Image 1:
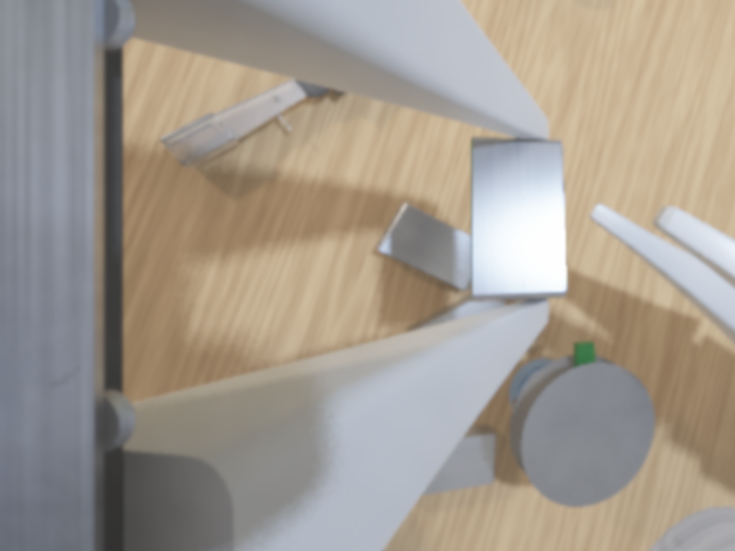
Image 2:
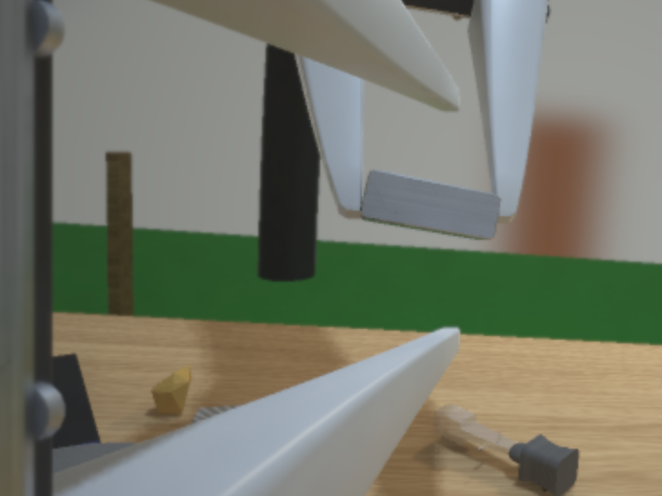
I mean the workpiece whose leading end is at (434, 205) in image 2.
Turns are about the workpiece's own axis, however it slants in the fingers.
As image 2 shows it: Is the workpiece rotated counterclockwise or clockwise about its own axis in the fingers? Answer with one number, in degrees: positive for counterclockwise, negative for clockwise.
-8.4
